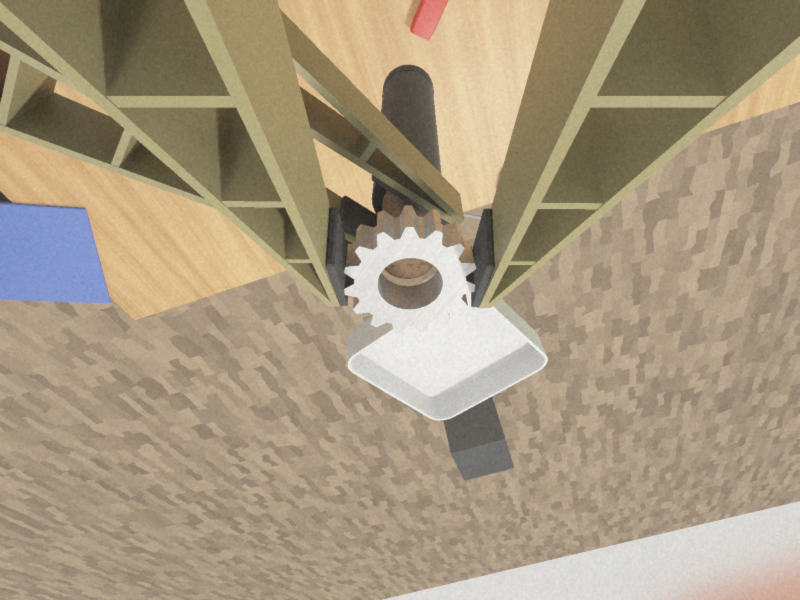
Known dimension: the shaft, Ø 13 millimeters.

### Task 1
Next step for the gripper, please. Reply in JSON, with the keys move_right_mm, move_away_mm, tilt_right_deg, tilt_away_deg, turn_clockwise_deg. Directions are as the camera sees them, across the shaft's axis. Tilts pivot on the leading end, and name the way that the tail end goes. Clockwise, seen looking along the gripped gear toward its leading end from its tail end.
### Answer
{"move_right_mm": -0.3, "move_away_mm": 0.0, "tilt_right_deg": -2, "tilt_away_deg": 1, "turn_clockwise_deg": 0}
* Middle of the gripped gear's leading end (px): (408, 261)
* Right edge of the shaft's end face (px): (430, 259)
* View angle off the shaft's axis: 36°
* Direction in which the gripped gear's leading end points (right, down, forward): [-0.01, -0.64, 0.77]
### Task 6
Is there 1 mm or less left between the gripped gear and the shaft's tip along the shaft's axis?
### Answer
Yes
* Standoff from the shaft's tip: 0.7 mm
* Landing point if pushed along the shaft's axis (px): (408, 259)
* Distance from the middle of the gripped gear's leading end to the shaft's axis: 0.3 mm
